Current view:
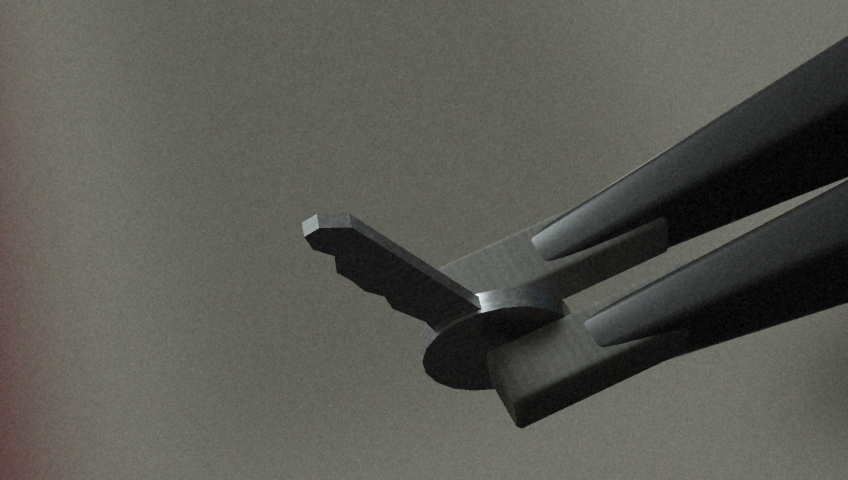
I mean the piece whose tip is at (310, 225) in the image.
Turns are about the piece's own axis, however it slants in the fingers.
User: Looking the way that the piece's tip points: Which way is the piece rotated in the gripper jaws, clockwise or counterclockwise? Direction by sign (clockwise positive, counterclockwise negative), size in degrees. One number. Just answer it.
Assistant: -13
